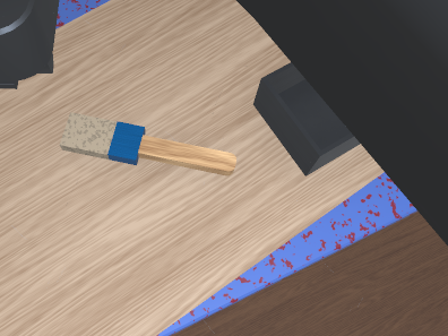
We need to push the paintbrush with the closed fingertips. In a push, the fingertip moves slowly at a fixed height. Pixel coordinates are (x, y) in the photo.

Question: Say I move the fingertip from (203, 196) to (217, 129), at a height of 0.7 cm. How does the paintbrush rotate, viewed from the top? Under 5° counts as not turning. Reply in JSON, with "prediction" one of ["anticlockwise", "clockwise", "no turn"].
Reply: {"prediction": "anticlockwise"}
